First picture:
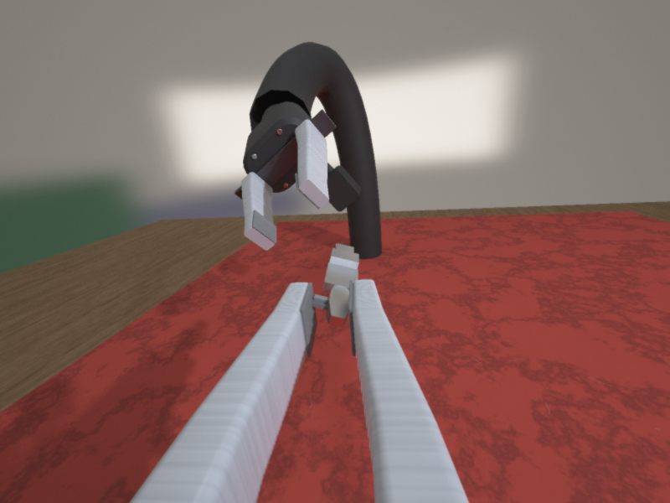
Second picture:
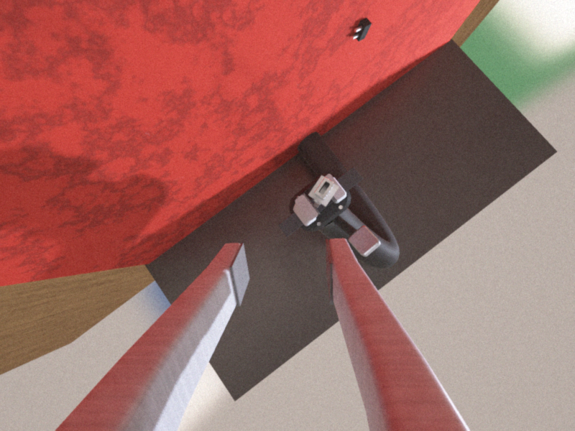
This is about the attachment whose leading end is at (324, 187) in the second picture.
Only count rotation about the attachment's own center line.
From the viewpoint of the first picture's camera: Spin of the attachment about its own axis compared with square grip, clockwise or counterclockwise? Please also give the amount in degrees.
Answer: Clockwise, 18°
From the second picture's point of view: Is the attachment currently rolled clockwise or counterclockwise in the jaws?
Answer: Counterclockwise
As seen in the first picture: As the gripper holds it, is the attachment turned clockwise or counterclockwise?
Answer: Clockwise
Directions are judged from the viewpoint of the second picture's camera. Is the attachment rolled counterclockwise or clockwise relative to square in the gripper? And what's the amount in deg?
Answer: Counterclockwise, 18°
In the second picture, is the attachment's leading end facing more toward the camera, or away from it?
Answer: Toward
